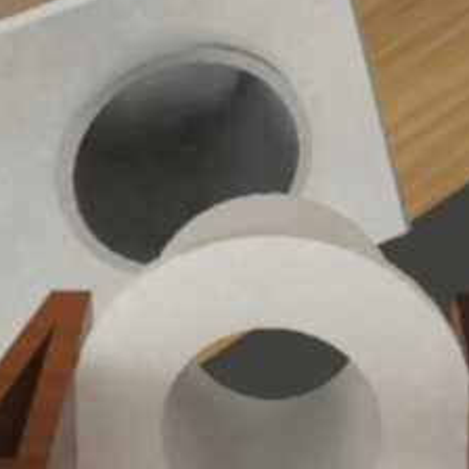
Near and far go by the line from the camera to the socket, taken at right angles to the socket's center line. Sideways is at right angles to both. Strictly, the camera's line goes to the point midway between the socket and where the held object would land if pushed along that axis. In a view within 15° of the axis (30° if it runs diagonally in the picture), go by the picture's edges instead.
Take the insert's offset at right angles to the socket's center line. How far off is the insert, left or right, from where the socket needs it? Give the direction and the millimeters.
1.1 mm right
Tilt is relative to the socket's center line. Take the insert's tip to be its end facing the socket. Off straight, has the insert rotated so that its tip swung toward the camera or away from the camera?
Away from the camera
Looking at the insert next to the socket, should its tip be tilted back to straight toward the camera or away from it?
Its tip should be tilted back toward the camera.
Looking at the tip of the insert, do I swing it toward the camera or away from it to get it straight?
Toward
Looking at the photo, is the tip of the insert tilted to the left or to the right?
To the right.
